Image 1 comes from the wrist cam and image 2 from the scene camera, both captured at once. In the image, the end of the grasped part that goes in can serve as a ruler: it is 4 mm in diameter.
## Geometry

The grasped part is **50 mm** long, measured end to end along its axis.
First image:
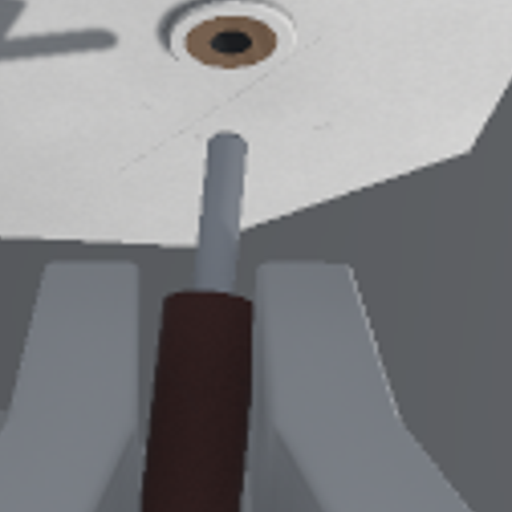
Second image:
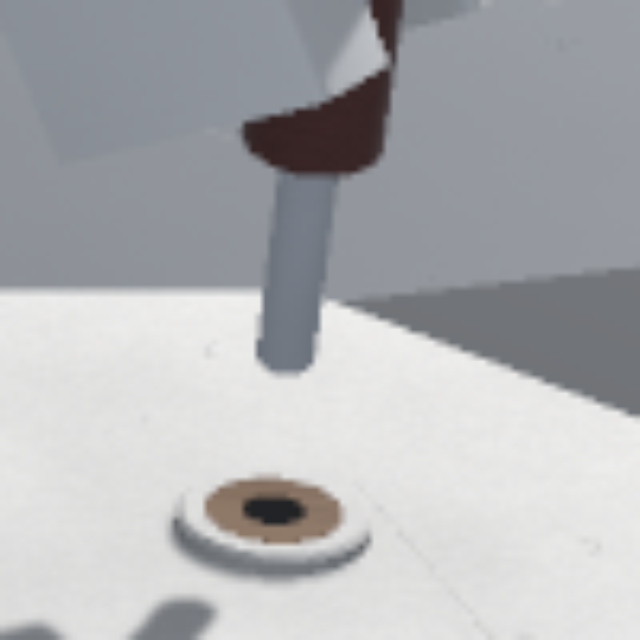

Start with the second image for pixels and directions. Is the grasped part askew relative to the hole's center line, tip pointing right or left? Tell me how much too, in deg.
2° left
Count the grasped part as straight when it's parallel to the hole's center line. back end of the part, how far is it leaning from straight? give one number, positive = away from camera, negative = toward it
-8°
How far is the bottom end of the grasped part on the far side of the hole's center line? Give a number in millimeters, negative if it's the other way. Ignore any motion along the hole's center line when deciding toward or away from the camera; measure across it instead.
-1
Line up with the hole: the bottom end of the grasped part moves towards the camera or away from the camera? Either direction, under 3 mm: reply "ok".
ok
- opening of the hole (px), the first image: [231, 42]
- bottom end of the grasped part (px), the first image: [228, 138]
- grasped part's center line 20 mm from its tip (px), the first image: [209, 326]
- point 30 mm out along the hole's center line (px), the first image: [238, 303]
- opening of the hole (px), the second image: [274, 510]
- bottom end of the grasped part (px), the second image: [284, 363]
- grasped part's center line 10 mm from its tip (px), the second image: [299, 240]
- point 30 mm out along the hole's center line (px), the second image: [303, 108]
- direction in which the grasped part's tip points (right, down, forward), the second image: [-0.09, 0.80, 0.60]
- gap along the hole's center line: 12 mm
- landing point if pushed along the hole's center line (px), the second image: [273, 514]
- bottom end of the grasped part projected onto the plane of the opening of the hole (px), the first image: [225, 43]
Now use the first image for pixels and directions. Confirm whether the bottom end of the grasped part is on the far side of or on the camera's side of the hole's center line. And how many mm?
0 mm
